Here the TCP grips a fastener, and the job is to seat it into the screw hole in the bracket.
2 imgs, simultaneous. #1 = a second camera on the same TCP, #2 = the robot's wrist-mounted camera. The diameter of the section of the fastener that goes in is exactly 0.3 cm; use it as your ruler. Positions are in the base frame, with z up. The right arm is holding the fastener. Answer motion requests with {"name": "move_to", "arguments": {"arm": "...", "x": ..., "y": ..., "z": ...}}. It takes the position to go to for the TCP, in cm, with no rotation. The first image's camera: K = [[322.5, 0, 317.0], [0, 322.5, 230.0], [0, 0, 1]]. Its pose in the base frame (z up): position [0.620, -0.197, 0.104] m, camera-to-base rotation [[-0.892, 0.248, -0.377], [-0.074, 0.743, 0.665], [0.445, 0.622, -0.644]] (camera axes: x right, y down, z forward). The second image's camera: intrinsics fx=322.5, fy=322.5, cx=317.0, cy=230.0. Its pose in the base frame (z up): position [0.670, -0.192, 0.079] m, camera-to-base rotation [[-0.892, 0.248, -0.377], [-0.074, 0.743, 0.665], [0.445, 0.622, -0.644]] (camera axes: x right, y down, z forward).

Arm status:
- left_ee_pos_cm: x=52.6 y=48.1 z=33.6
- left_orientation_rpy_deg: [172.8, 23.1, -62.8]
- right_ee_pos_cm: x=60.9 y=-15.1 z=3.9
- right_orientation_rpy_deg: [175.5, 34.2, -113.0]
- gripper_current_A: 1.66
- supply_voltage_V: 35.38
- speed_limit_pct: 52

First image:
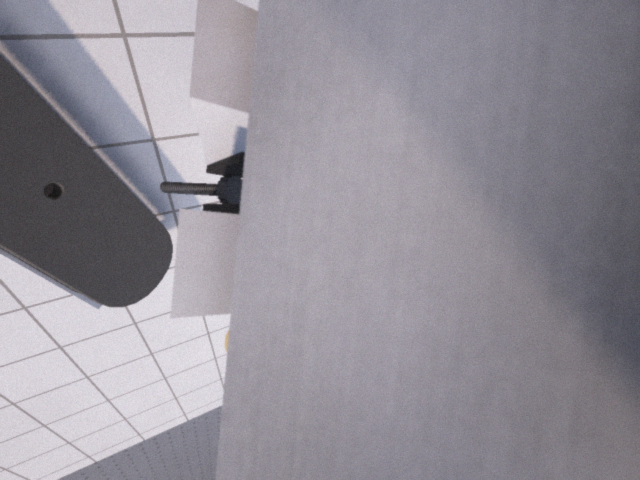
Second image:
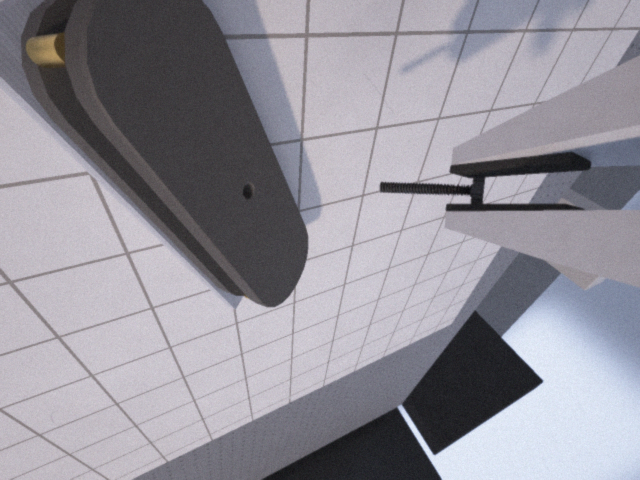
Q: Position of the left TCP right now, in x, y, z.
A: x=52.6 y=48.1 z=33.6
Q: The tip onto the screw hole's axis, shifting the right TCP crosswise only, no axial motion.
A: {"name": "move_to", "arguments": {"arm": "right", "x": 61.7, "y": -15.0, "z": 4.5}}
